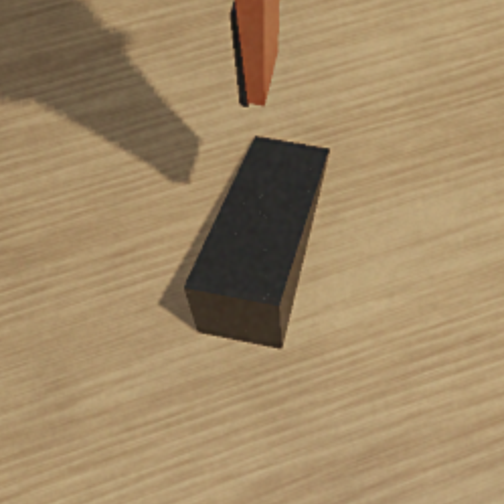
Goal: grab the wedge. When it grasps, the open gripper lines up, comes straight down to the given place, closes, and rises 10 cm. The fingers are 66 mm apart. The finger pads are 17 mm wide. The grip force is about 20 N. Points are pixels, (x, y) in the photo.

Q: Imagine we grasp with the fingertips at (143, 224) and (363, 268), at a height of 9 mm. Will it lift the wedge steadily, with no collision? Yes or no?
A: Yes
